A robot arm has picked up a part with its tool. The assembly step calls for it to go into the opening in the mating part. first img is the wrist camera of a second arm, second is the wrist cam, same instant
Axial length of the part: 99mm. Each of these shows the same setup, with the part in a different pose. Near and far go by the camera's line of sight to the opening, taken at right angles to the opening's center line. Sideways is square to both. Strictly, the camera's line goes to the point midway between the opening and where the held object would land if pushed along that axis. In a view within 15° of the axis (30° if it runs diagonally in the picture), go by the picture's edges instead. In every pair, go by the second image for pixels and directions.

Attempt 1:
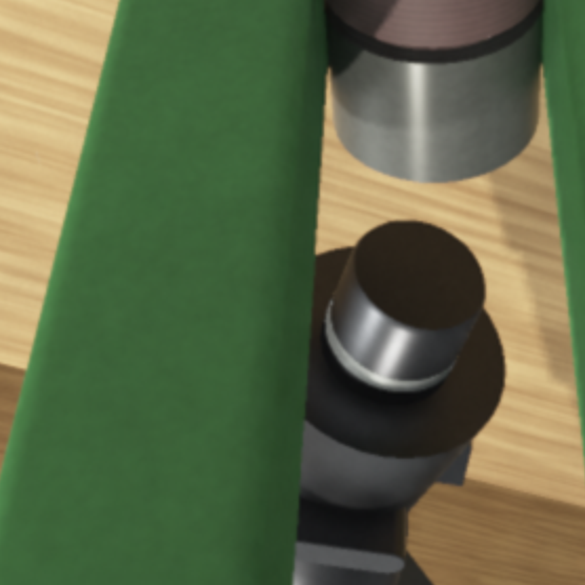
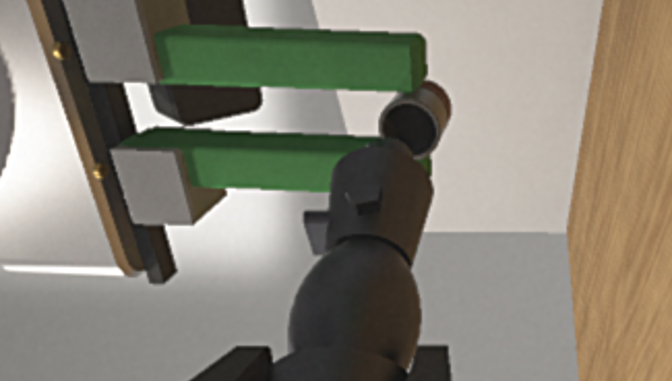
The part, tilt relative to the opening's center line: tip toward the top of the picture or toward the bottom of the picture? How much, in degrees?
Up, 17°
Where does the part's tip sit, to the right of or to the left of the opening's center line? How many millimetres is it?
Left, 2 mm
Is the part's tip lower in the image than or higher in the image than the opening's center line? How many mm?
Lower, 2 mm

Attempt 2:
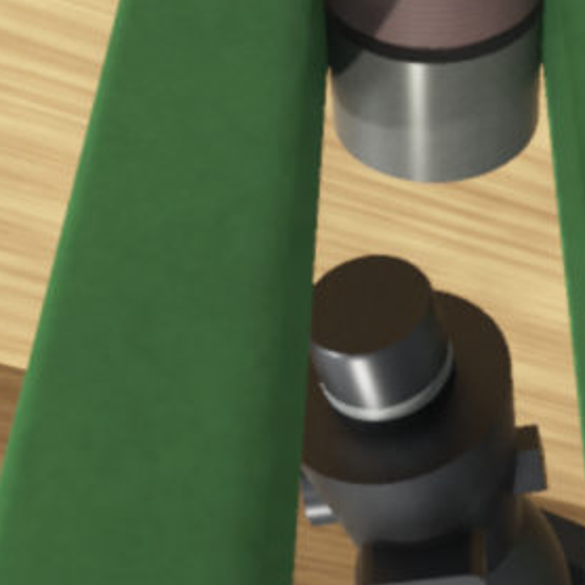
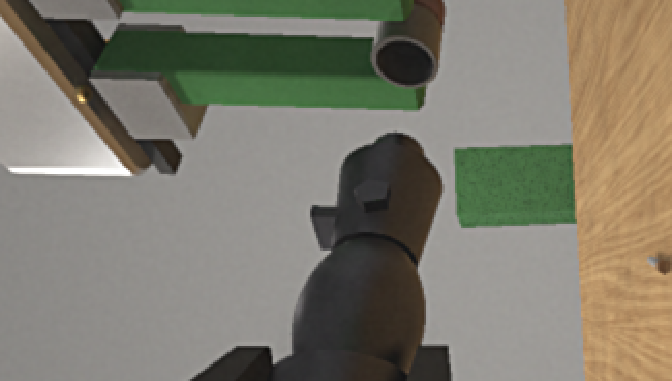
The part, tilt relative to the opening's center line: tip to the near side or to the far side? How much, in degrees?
Far side, 10°
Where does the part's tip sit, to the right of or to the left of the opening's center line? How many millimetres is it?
Right, 2 mm
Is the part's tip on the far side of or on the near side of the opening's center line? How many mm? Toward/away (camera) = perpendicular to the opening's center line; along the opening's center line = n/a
Far side, 7 mm

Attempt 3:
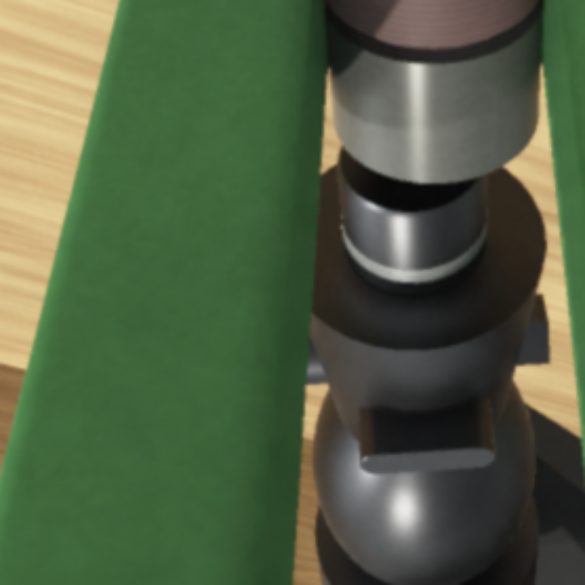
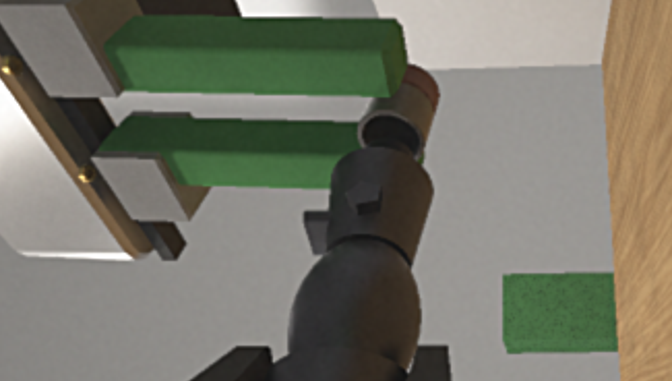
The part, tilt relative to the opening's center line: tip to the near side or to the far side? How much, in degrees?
Far side, 3°
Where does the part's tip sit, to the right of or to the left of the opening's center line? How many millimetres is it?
Right, 1 mm
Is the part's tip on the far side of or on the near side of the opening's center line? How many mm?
Far side, 2 mm
